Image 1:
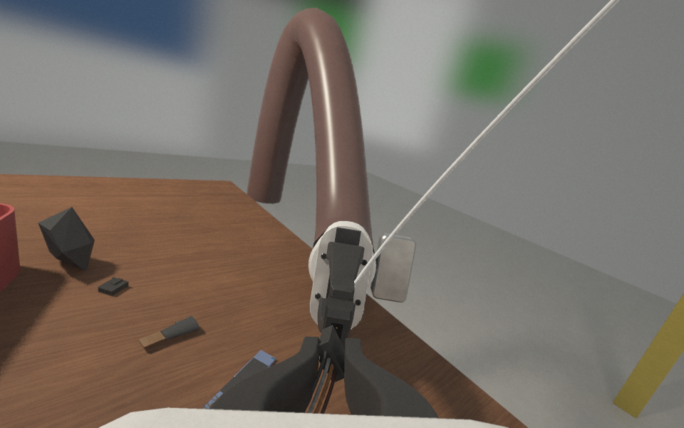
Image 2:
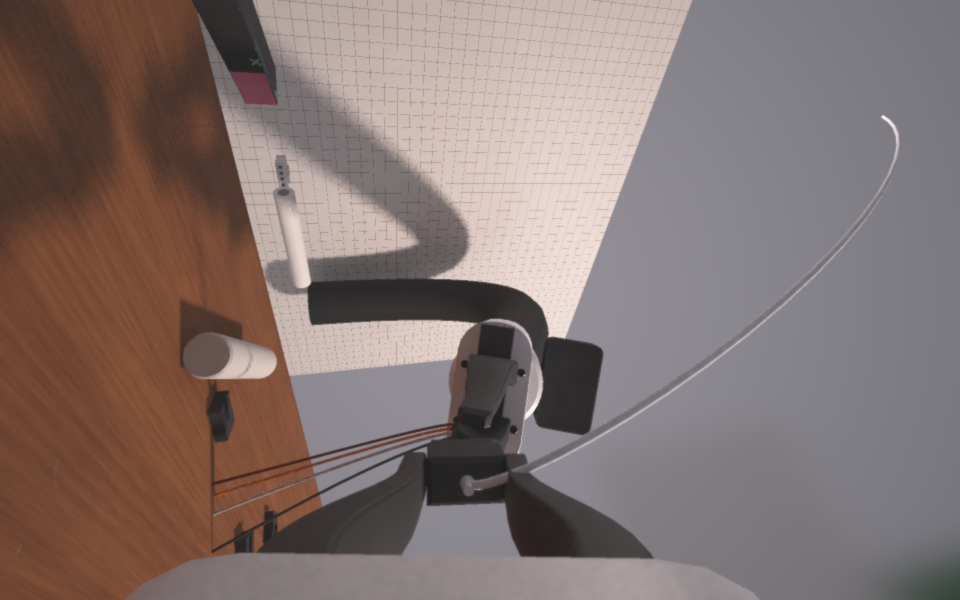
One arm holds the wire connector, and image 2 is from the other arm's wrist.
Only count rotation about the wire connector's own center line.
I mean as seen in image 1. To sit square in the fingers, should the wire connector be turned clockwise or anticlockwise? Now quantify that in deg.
27° clockwise
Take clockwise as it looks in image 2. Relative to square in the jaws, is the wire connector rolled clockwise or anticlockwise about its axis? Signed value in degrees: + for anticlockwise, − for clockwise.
-27
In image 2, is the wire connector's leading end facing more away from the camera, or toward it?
toward
